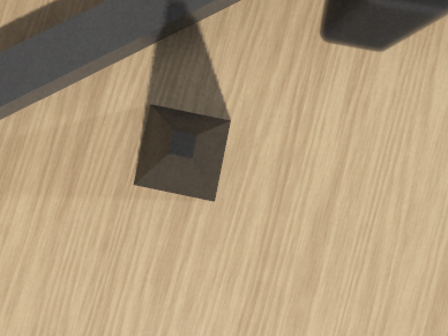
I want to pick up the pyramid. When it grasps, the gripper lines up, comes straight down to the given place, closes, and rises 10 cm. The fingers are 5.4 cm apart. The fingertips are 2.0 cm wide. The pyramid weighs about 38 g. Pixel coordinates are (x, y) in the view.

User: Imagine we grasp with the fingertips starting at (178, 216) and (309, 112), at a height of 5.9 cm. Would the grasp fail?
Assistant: Yes.
